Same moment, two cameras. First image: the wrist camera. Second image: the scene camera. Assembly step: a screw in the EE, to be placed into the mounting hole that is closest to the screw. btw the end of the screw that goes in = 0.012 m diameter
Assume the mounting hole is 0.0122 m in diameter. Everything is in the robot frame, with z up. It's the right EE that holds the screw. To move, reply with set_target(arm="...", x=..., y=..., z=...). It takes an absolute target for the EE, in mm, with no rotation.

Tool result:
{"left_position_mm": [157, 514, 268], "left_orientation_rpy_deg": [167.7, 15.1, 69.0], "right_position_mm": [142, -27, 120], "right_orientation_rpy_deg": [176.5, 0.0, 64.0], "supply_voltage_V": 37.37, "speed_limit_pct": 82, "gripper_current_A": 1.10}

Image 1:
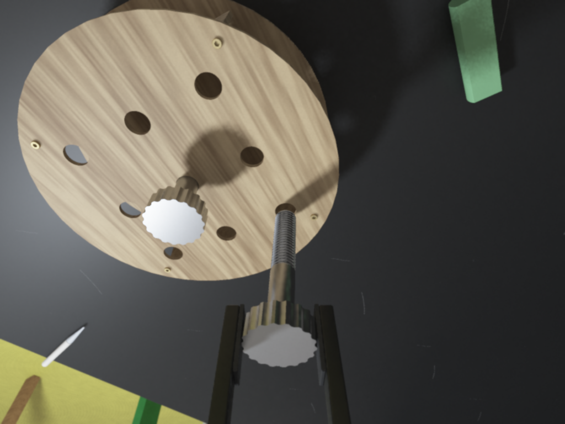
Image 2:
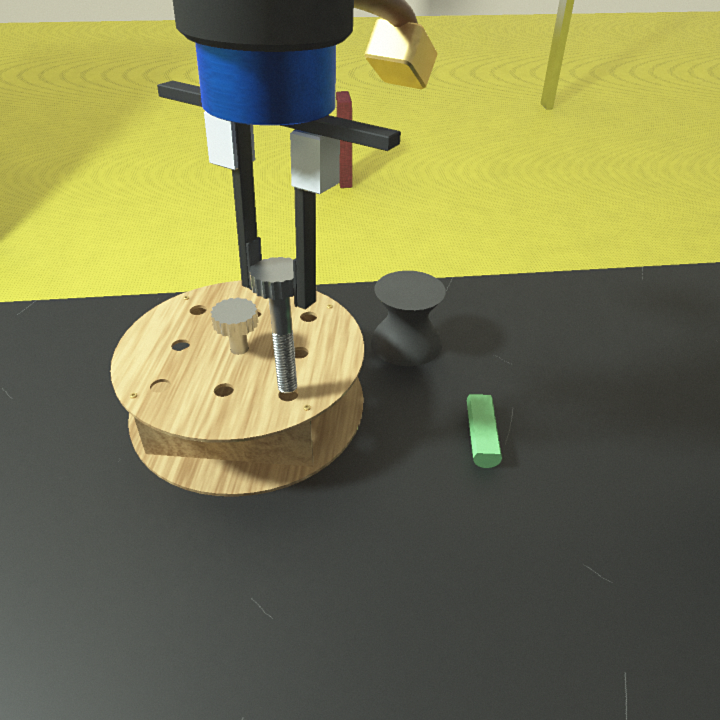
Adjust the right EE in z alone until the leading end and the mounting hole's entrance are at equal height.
set_target(arm="right", x=142, y=-27, z=114)
